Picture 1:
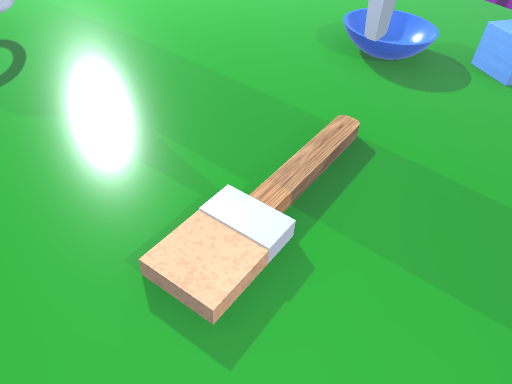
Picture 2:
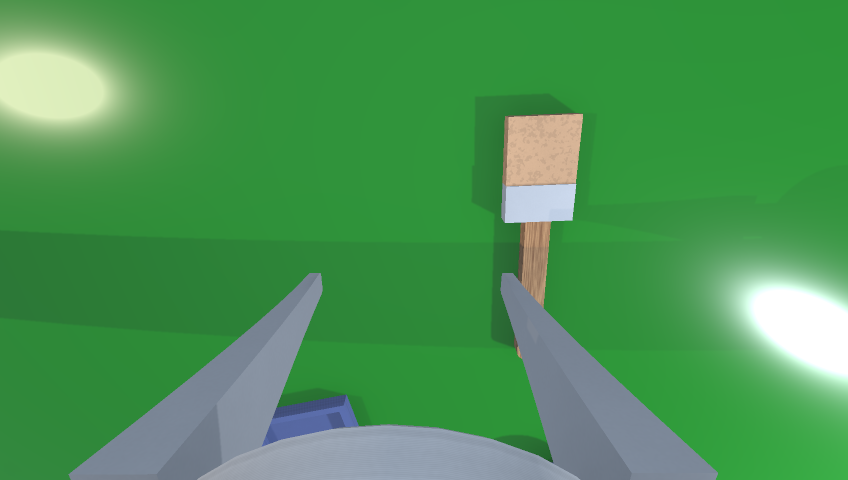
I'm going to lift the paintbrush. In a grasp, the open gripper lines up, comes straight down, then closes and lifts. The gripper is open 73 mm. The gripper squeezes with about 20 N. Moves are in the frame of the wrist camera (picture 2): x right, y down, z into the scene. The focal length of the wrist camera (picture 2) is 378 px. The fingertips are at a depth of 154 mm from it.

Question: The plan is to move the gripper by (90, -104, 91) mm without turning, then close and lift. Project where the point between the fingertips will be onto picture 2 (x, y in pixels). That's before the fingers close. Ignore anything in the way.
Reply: (554, 105)

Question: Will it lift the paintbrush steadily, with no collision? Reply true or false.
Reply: false

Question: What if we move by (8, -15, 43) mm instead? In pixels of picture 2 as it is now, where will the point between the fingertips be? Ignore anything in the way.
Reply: (430, 243)

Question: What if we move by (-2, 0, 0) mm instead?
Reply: (406, 280)

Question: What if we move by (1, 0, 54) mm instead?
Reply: (416, 270)

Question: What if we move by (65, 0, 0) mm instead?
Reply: (570, 281)
